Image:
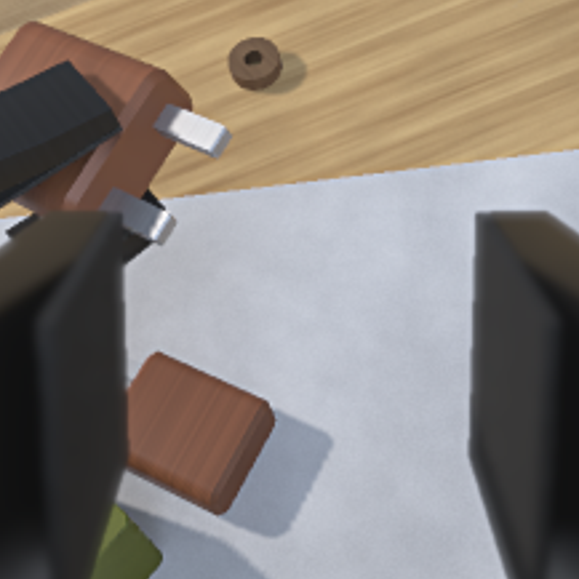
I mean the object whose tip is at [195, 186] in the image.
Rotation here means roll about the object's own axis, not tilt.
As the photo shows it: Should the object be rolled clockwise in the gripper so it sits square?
Yes
